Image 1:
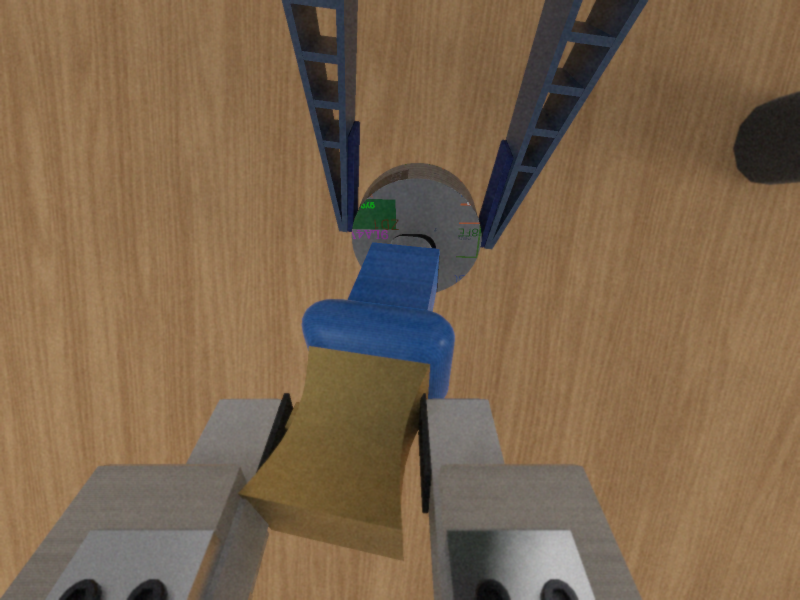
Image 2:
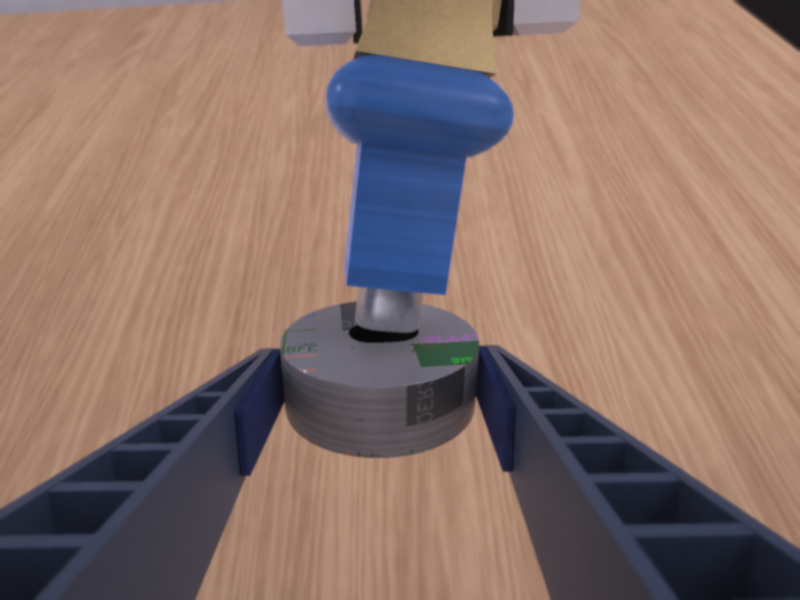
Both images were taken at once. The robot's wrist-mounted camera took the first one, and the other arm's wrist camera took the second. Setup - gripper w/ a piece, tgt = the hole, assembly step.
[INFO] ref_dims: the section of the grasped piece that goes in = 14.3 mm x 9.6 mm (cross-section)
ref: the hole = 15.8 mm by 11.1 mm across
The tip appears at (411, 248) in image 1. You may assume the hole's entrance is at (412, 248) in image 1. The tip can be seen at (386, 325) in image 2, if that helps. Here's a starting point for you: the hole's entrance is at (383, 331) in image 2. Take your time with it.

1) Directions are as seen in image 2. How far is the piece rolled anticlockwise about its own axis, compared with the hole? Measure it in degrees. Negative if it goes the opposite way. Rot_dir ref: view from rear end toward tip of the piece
-1
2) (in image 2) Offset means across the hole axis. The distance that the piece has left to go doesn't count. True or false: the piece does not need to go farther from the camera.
False
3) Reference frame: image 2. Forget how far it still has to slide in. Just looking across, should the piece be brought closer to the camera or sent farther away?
farther away
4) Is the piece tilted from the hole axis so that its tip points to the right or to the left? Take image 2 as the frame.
left
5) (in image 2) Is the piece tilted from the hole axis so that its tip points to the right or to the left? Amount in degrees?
left, 7°
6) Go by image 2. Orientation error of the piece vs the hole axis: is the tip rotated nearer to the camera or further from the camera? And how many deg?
nearer, 8°
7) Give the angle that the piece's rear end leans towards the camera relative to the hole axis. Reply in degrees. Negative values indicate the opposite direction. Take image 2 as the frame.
-8
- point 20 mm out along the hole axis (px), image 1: (410, 281)
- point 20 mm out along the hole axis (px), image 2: (383, 245)
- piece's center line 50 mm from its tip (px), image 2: (417, 86)
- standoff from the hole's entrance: 2.3 mm
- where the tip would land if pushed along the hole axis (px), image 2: (386, 334)
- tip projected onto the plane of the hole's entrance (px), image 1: (411, 244)
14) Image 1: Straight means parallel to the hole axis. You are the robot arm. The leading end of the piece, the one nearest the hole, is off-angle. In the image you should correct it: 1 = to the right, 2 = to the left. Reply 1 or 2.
2
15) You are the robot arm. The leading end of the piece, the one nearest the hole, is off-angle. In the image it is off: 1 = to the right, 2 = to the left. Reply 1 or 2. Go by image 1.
1
